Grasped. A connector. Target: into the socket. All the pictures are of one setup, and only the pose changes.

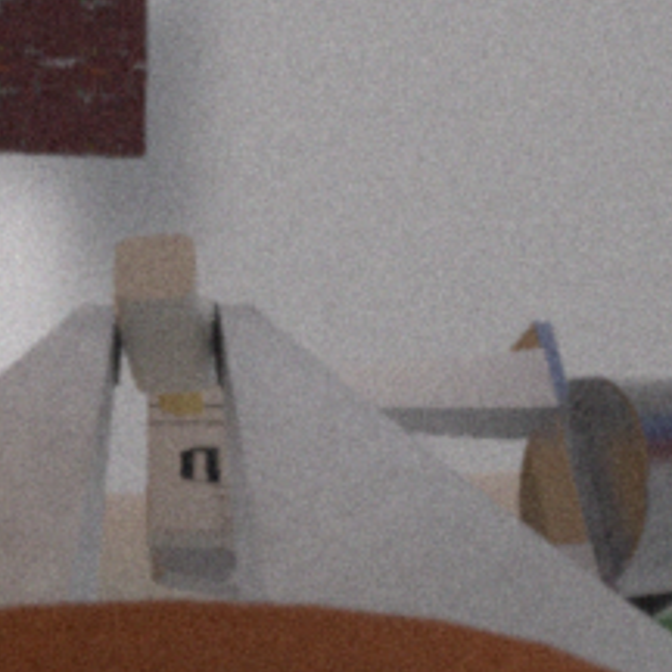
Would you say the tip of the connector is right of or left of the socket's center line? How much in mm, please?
left, 3.7 mm
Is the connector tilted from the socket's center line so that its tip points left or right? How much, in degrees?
right, 7 degrees
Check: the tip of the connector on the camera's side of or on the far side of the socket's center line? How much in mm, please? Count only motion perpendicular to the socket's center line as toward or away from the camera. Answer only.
camera's side, 1.0 mm

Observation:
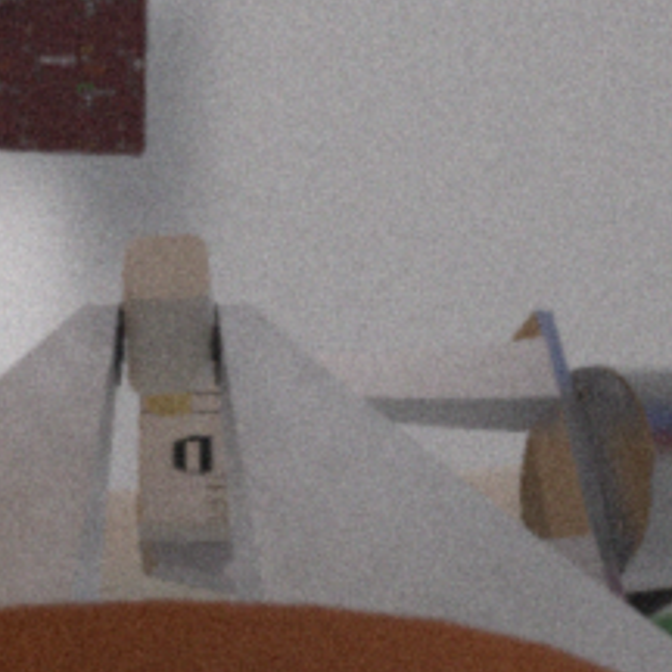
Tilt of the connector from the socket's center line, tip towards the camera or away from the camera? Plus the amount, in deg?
0 degrees
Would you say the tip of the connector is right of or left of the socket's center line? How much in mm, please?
left, 4.7 mm
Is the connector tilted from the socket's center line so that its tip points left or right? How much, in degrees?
0 degrees
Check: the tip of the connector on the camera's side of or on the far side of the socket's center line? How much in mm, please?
camera's side, 0.1 mm

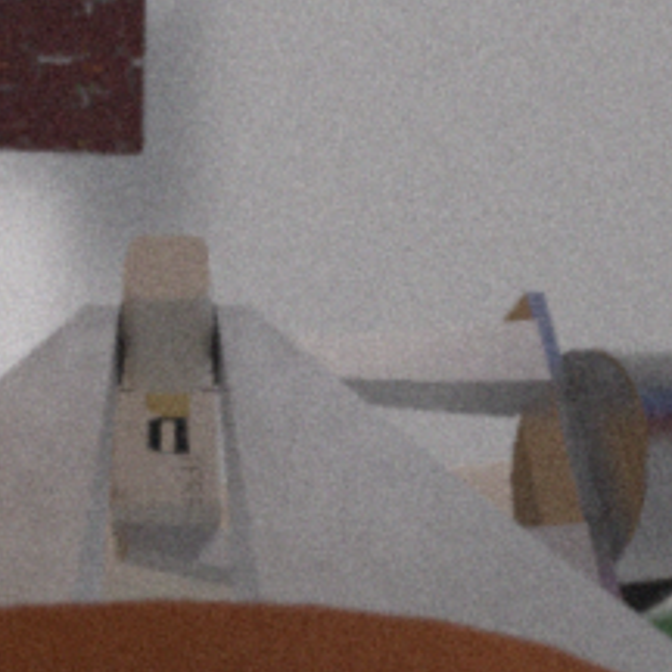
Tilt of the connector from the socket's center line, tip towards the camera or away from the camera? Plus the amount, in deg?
0 degrees
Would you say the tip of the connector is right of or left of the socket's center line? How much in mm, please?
0.0 mm
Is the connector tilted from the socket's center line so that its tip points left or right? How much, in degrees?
0 degrees
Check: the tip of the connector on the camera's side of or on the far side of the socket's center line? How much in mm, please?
0.0 mm

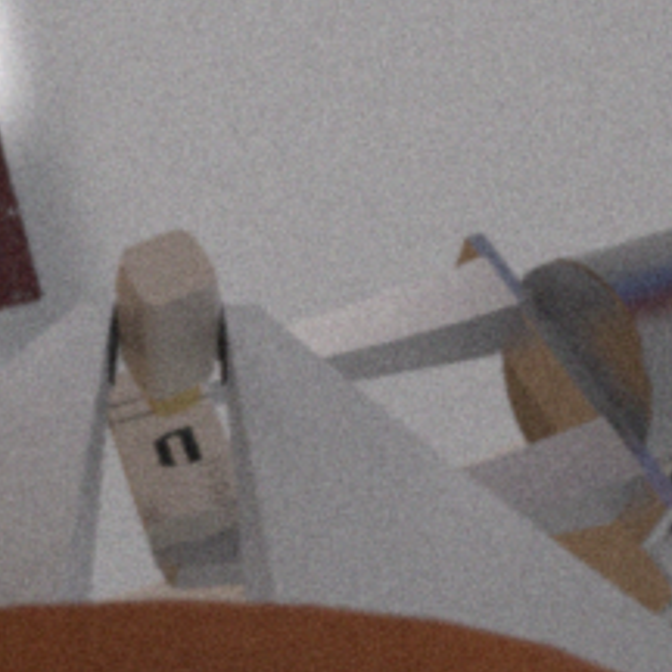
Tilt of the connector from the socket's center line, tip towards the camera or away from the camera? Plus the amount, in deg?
away, 7 degrees
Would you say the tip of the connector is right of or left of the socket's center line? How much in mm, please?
right, 0.5 mm
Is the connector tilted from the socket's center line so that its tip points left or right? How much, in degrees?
left, 6 degrees
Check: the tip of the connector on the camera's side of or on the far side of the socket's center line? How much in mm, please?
far side, 1.6 mm

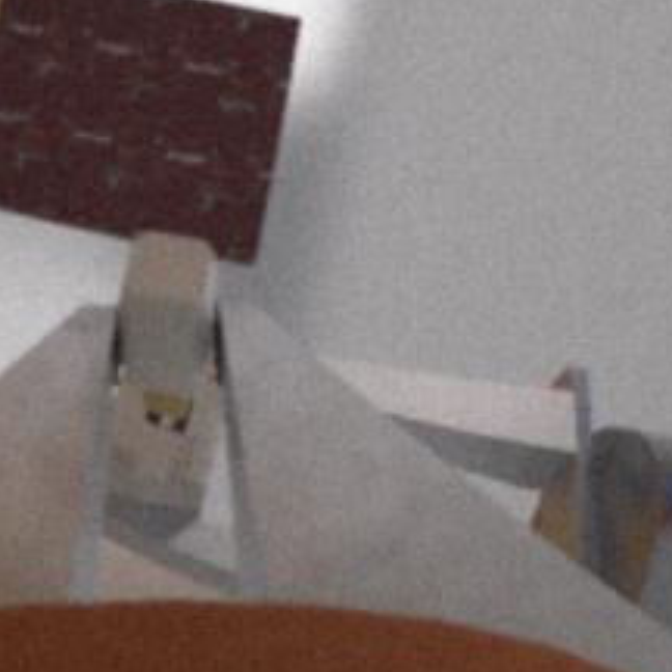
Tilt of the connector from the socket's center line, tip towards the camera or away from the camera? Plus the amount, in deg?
away, 6 degrees
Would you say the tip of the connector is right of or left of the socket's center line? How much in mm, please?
left, 0.4 mm
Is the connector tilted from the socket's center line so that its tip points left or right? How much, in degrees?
right, 2 degrees
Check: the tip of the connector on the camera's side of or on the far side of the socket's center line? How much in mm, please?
camera's side, 3.3 mm

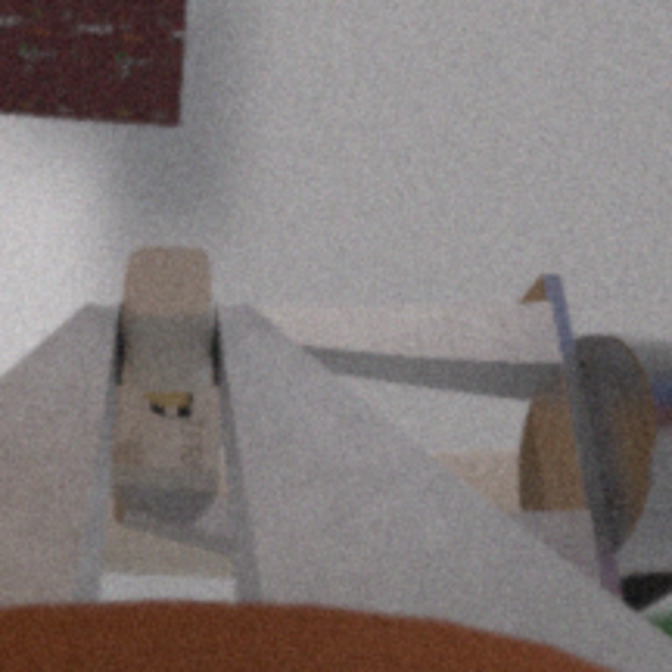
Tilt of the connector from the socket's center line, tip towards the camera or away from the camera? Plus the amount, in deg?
away, 5 degrees
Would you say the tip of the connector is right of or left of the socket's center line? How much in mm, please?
left, 0.9 mm
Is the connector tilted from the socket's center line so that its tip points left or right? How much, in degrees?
left, 1 degree
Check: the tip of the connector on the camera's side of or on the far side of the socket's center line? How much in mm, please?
camera's side, 2.6 mm

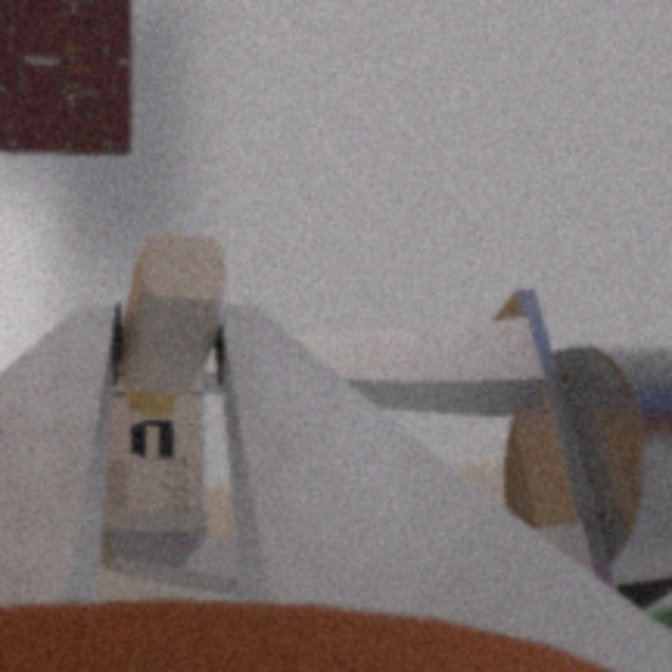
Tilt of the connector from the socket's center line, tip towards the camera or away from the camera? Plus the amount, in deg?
0 degrees
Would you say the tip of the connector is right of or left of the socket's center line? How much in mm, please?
left, 0.3 mm
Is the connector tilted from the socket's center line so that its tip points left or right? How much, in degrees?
left, 8 degrees
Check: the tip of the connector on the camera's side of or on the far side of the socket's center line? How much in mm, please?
far side, 2.7 mm
